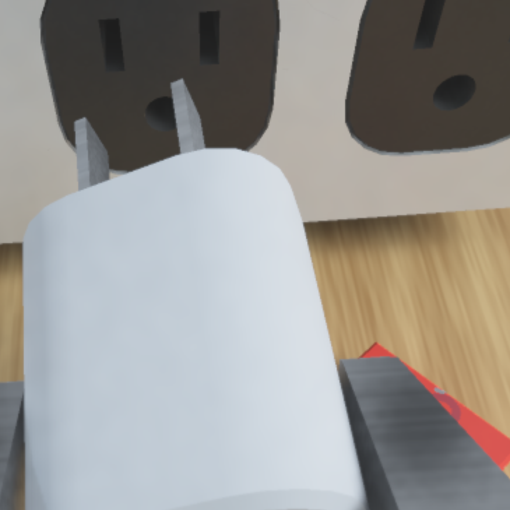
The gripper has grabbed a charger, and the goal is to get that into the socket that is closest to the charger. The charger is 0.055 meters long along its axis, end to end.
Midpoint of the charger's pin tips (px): [153, 145]
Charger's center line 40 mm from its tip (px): [186, 423]
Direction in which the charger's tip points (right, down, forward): [-0.10, -0.89, 0.45]
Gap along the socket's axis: 12 mm
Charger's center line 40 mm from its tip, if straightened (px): [167, 412]
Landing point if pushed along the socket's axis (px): [150, 88]
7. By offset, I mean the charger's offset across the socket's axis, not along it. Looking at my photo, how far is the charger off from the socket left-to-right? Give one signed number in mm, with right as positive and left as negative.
-2 mm
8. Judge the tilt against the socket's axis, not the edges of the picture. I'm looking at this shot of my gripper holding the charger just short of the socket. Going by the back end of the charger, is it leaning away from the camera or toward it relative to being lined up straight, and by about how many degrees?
Away from the camera, 4°
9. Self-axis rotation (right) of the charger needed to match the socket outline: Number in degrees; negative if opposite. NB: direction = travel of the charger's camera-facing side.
19
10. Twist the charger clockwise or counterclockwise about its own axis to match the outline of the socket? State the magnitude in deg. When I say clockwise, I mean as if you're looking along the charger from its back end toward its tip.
Clockwise, 19 deg
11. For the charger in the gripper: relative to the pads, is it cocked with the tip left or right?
Left
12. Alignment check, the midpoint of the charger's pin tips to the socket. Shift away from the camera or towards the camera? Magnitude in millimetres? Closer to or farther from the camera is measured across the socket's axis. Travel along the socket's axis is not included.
Towards, 2 mm
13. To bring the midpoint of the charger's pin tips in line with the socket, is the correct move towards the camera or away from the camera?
Towards
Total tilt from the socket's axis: 5 deg
